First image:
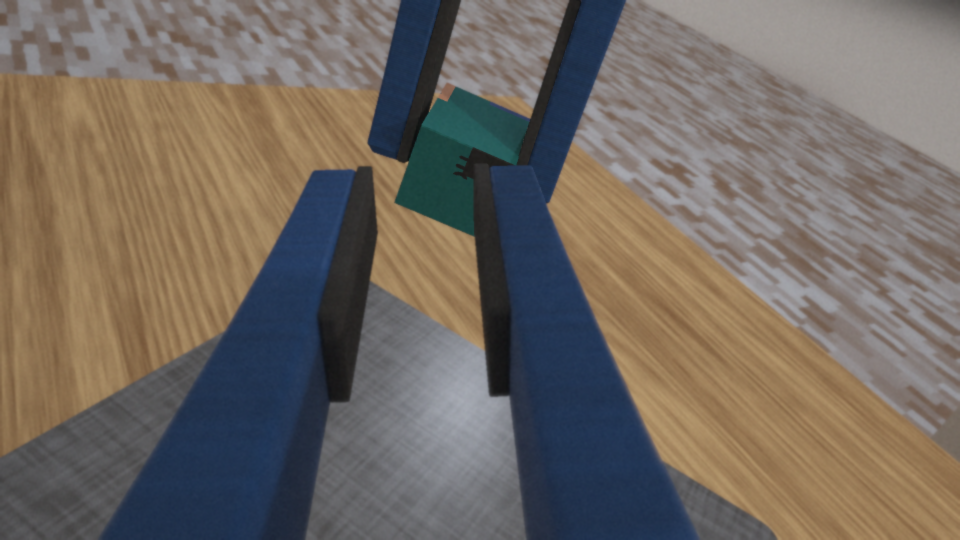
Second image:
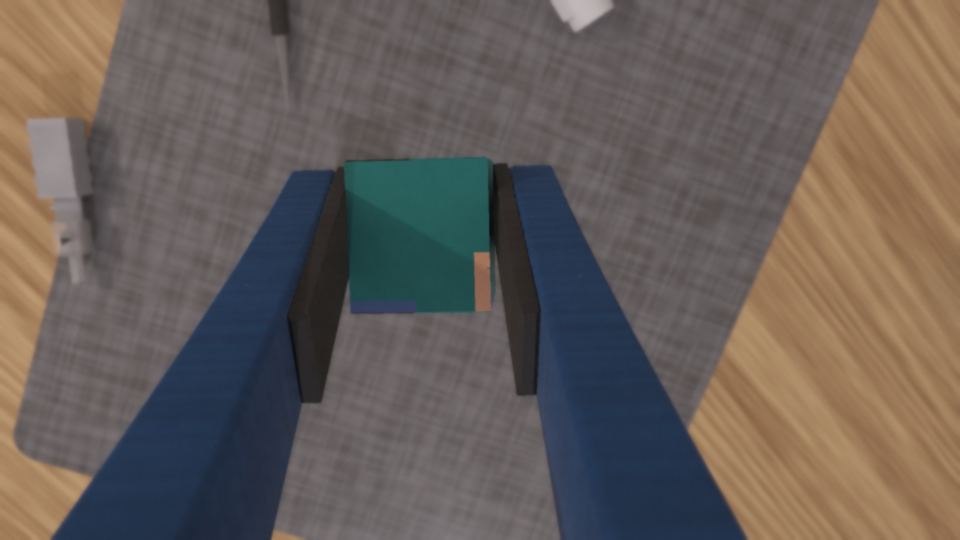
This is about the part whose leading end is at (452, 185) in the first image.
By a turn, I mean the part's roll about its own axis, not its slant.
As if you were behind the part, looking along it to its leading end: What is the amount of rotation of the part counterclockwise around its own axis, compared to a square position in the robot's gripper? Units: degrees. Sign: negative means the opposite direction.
6
